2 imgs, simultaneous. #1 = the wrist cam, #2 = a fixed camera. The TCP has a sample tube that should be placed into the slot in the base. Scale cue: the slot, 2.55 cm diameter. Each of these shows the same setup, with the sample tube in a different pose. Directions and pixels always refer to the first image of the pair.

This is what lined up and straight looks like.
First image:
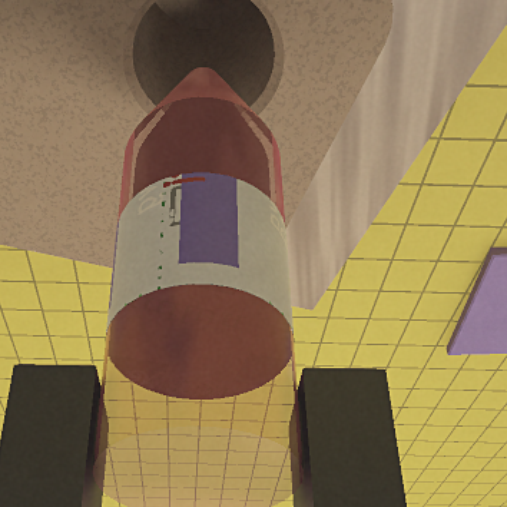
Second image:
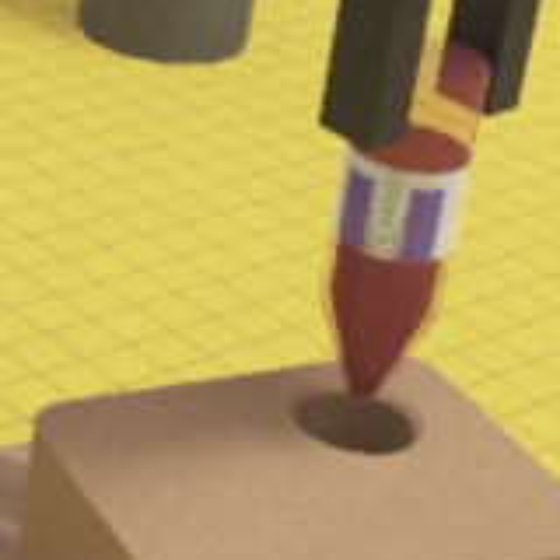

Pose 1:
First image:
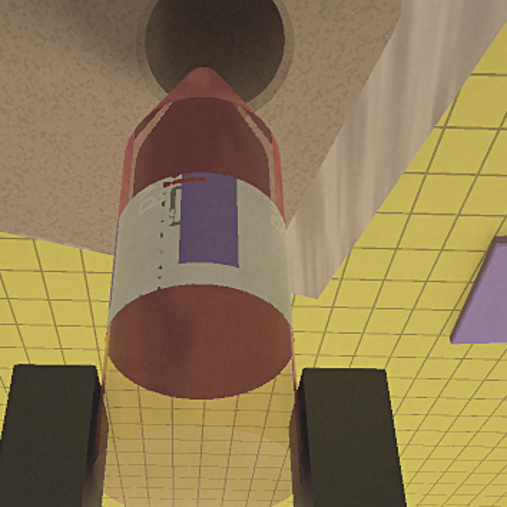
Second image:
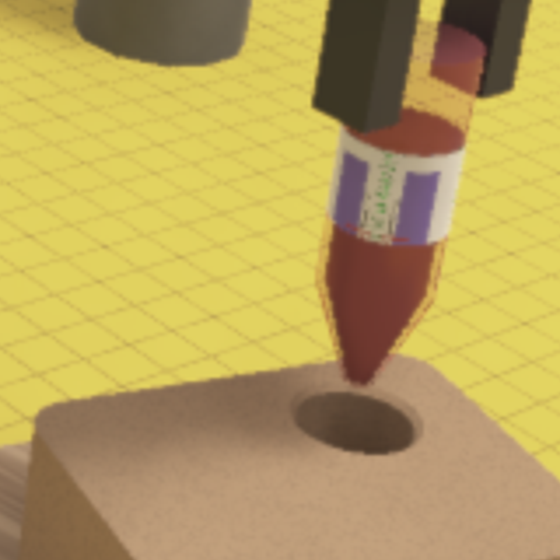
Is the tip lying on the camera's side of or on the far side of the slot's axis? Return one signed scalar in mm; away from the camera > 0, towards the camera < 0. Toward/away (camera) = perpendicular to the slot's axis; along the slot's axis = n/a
-0.1
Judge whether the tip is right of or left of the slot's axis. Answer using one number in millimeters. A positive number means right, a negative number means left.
-2.0
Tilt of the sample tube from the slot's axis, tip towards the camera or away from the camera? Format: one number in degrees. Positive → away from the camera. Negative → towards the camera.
0
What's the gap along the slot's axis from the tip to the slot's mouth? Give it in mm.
9.5 mm

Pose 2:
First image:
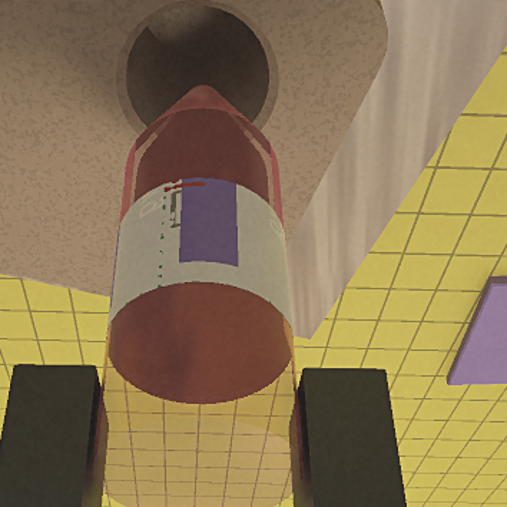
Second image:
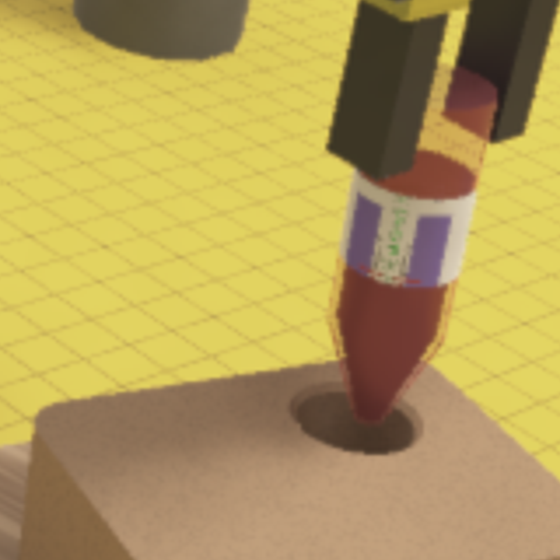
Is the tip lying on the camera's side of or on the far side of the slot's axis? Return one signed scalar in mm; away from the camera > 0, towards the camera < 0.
2.1
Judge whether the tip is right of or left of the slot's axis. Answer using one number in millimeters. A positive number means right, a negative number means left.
1.0
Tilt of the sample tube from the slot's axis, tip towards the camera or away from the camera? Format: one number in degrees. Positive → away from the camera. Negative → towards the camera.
0
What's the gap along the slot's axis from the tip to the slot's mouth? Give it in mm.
0.7 mm
